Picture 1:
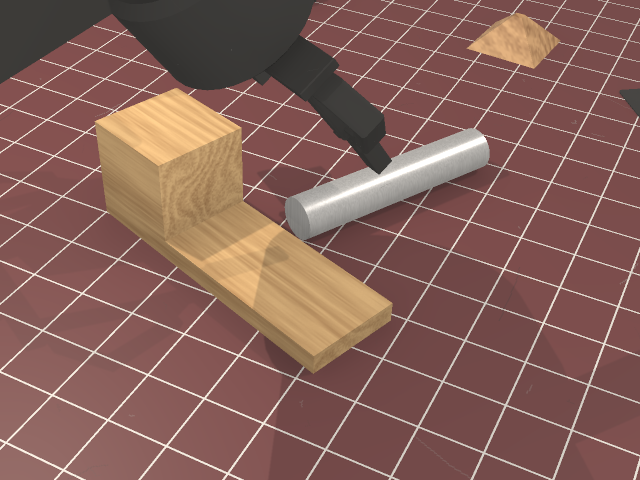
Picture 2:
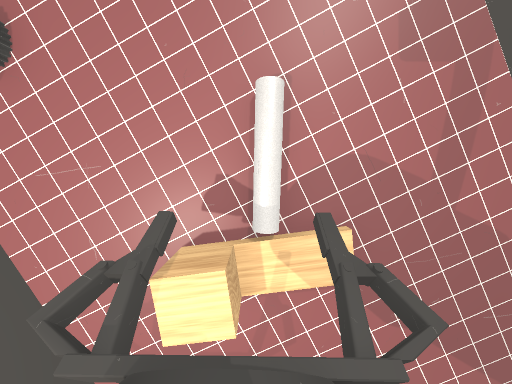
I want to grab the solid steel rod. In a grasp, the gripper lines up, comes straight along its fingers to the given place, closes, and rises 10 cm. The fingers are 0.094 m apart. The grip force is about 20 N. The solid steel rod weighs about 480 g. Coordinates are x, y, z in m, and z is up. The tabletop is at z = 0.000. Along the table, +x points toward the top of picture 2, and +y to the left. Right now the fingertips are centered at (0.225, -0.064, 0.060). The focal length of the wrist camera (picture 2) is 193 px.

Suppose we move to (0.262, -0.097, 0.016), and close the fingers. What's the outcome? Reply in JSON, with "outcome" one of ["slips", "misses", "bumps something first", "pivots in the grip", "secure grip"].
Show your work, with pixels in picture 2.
Open fingertips: (231, 162) and (338, 163)
Their height above the table: 0.016 m
Way in: clear.
The fingers overlap it by 0.014 m from their tips.
Width at the pads: 0.024 m
Once gripped, the pads press on it about 10° from head-on.
Weight: about 480 g
Center of mass: (267, 159)
The pads can hold that.
Answer: {"outcome": "secure grip"}
